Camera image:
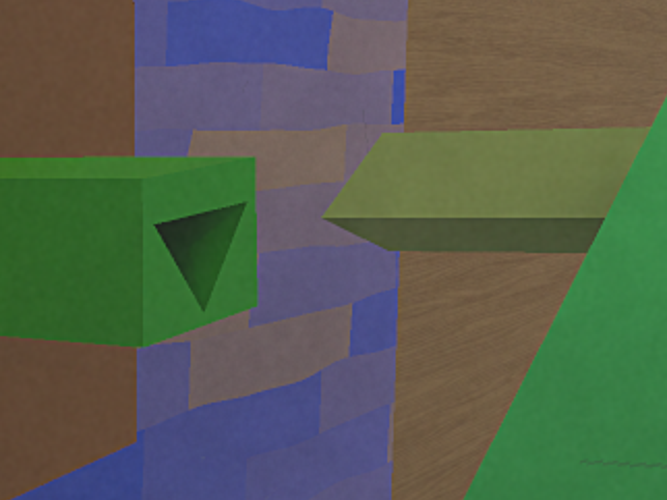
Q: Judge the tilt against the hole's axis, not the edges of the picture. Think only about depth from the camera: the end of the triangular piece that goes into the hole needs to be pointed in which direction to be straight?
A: Away from the camera

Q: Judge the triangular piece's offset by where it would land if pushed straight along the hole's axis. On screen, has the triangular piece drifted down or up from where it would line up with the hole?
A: Up

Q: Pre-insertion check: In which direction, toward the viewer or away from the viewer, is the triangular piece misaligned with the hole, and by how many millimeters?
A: Toward the viewer, 5.8 mm

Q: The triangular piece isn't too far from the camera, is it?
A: No, it isn't.

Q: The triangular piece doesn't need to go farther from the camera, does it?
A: Yes, it does.

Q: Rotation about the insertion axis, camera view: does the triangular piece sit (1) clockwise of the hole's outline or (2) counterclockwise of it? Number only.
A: 2
